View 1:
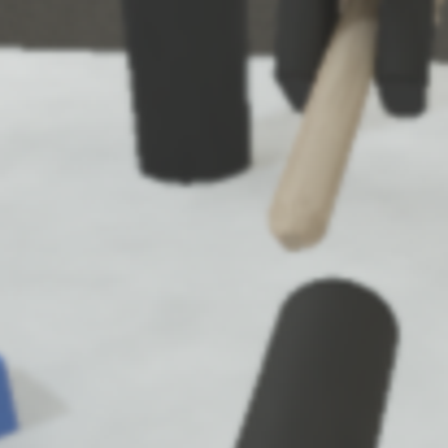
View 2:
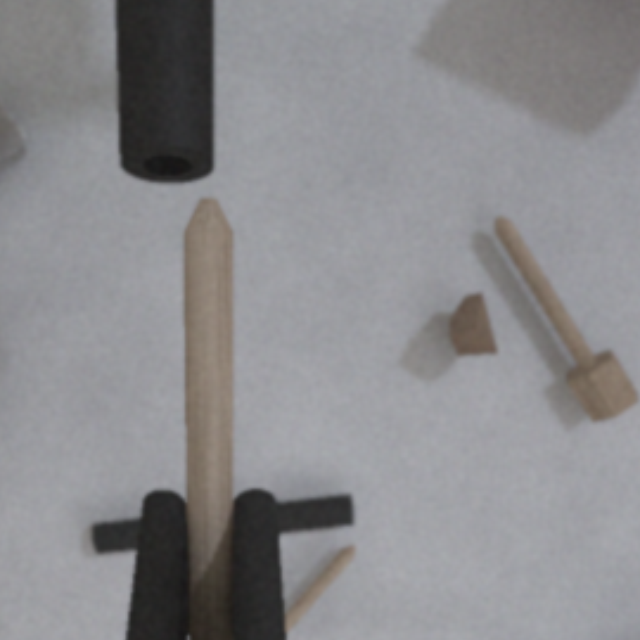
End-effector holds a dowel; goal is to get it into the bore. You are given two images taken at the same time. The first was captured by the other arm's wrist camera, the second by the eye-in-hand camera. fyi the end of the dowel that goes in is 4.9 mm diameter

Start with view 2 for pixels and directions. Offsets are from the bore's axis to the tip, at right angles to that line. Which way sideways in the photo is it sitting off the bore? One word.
right
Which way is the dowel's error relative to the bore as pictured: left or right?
Right
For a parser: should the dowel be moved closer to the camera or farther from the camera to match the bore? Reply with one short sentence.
It should be moved farther from the camera.
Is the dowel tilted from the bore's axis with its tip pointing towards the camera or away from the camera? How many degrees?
0 deg
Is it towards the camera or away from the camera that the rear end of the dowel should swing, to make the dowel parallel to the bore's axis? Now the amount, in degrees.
0 deg
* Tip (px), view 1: x=290, y=242
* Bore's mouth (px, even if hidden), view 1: x=337, y=332
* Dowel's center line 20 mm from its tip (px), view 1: x=331, y=122
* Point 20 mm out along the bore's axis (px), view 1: x=372, y=200
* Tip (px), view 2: x=208, y=200
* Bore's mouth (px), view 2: x=167, y=166
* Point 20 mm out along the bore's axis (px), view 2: x=170, y=371
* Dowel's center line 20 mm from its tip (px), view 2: x=209, y=415
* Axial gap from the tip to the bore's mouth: 4.7 mm
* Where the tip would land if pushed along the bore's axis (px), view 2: x=208, y=146
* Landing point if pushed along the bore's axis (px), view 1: x=279, y=275
